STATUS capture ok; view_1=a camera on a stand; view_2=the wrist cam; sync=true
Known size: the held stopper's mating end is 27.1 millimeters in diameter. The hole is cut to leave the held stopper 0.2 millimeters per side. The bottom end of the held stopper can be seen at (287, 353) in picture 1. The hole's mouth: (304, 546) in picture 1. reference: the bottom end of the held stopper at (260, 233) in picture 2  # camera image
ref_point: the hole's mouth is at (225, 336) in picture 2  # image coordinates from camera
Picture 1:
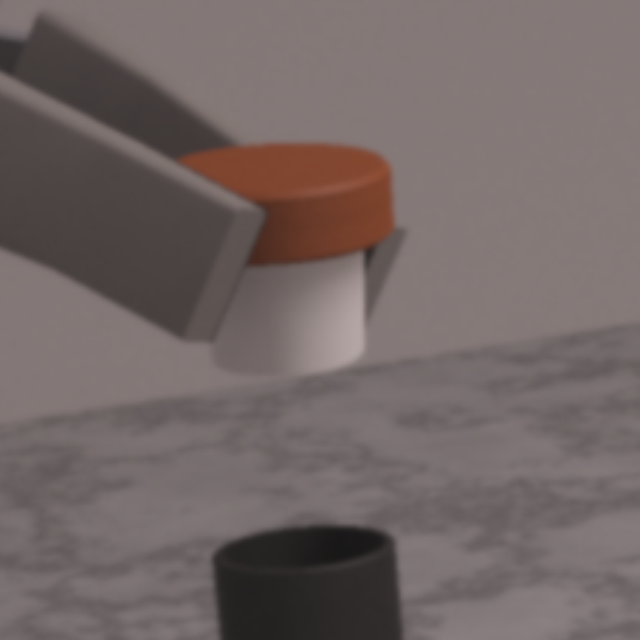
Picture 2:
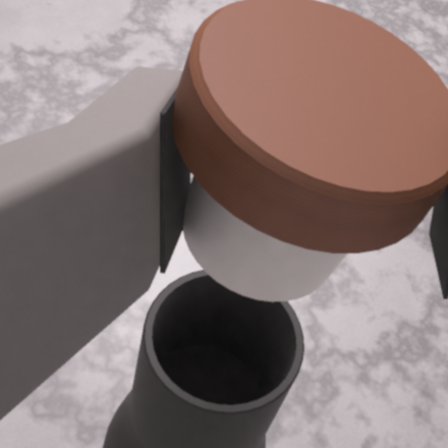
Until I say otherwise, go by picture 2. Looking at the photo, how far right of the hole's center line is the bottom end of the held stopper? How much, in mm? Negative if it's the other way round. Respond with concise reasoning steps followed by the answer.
Lower end at (260, 233), hole at (225, 336)
Gap along the axis ≈ 33.2 mm
Pushed straight in, it lands at (225, 335)
Its miss has a component of 0.8 px left
Scale that way ≈ 5.32 px/mm
Offset = 0.8 / 5.32 = 0.2 mm
Answer: -0.2
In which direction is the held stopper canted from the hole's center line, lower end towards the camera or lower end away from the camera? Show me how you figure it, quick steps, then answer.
If it were straight, the held stopper would be seen about 38° from end-on
It's seen about 43° from end-on
Its tail end leans 43 - 38 = 5° away from the camera, so its lower end points towards the camera
Answer: Towards
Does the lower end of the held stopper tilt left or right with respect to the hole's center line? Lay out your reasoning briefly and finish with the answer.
Lower end at (260, 233)
30 mm back along its center line: (332, 92)
If it were straight, that would be at (308, 97)
The difference has a component of 21.0 px right
At about 7.83 px/mm, that's 21.0 / 7.83 = 2.7 mm
Its tail end leans asin(2.7 / 30) = 5° that way, so its lower end points left
Answer: Left
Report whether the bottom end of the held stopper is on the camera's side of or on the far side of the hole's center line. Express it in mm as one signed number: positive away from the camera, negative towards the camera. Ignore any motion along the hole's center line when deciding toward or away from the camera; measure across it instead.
0.0
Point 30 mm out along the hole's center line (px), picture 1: (288, 372)
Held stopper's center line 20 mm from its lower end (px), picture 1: (277, 236)
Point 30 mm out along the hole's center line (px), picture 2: (257, 246)
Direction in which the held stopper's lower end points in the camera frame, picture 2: [-0.34, 0.63, 0.70]
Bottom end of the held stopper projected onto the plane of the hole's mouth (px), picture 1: (304, 546)
